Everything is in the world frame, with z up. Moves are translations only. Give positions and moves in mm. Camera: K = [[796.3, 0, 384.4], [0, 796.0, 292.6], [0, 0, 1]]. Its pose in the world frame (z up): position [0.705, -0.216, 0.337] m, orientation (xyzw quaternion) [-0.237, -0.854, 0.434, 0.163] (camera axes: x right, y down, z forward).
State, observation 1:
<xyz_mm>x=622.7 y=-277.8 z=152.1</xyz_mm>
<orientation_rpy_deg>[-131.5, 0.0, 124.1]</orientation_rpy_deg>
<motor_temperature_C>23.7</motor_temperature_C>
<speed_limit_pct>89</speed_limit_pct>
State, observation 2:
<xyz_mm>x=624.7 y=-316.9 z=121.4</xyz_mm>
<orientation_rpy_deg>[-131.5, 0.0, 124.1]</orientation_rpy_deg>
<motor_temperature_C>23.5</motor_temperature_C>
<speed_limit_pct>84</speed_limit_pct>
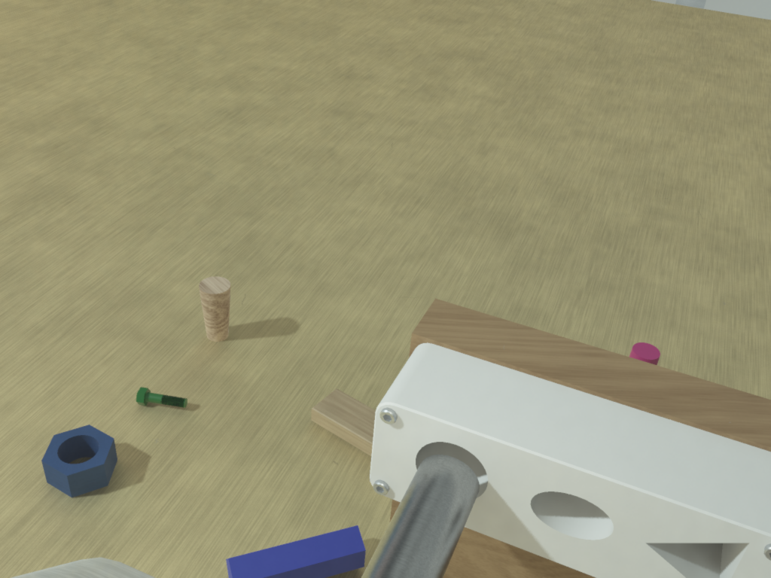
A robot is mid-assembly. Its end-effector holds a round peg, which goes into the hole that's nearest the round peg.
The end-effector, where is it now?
x=624.7 y=-316.9 z=121.4
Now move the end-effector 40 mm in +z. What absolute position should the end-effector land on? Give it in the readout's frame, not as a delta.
x=624.7 y=-316.9 z=161.4
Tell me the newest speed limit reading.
84%
